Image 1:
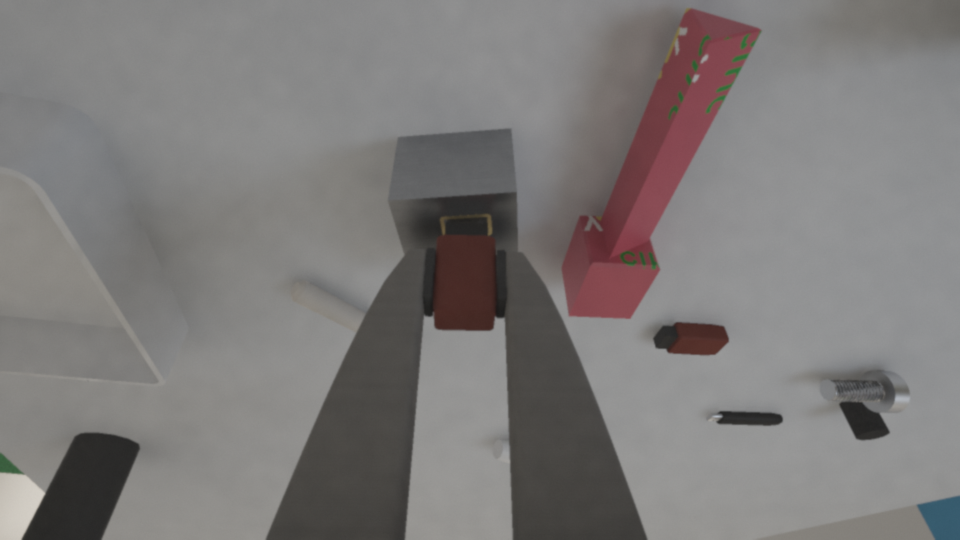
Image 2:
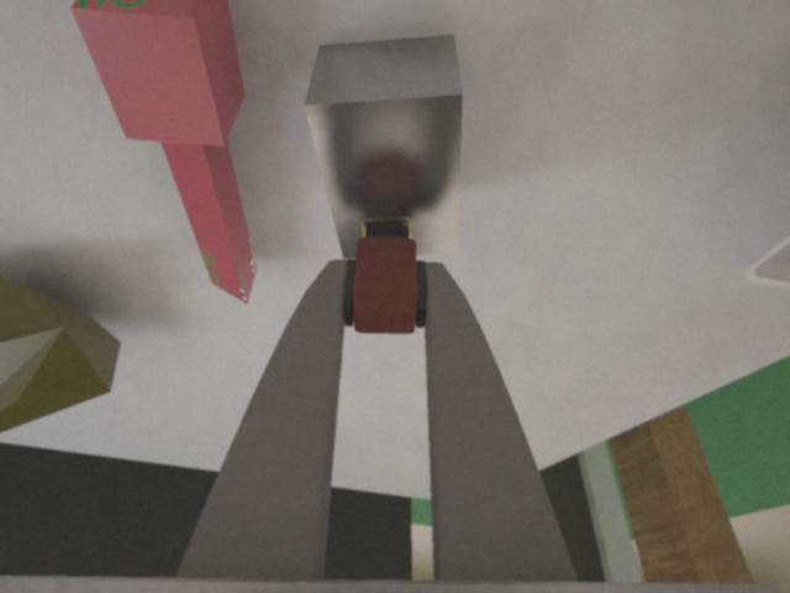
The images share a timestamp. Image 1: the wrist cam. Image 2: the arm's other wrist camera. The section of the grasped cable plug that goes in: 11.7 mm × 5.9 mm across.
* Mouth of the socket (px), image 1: (466, 226)
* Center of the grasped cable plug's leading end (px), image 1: (466, 229)
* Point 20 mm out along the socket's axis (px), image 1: (466, 281)
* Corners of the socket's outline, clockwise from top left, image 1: (443, 219), (487, 216), (488, 232), (446, 235)
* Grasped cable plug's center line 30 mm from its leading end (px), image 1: (464, 319)
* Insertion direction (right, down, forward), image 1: [-0.01, -0.79, 0.62]
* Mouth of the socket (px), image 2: (387, 229)
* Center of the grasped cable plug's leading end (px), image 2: (386, 232)
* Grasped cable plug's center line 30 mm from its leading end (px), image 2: (384, 321)
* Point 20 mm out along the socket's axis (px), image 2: (384, 284)
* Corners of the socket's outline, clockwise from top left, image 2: (364, 221), (408, 219), (409, 236), (367, 238)
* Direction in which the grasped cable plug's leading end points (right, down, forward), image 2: [0.01, -0.79, 0.62]
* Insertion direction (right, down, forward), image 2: [0.02, -0.79, 0.62]
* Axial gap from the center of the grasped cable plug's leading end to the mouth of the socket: 1.5 mm
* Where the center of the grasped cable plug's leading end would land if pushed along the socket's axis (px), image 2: (387, 229)
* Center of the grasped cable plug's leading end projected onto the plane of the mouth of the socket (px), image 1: (466, 226)

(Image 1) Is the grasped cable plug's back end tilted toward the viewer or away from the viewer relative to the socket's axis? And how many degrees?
0°

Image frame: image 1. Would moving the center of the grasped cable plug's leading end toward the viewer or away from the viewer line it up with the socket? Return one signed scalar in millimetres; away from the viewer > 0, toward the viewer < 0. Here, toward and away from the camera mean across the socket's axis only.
0.0

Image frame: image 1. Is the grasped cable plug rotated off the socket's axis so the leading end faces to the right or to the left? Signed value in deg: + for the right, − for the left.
+1
